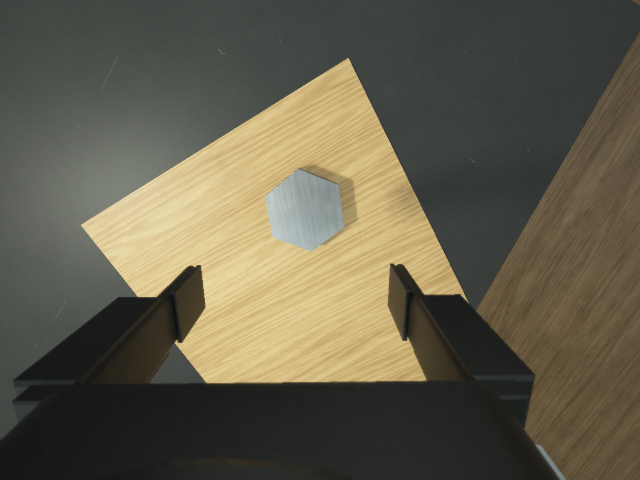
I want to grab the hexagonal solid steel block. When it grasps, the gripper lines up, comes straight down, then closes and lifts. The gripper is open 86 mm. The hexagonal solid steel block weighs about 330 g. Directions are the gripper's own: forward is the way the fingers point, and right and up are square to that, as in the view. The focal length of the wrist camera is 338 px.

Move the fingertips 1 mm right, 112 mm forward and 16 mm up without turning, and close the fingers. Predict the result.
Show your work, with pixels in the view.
Open fingertips: (249, 207) and (360, 206)
Their height above the table: 19 mm
Way in: clear.
Between the pads: nothing. They close 5 mm short of it.
Answer: The fingers miss it, and close on air.
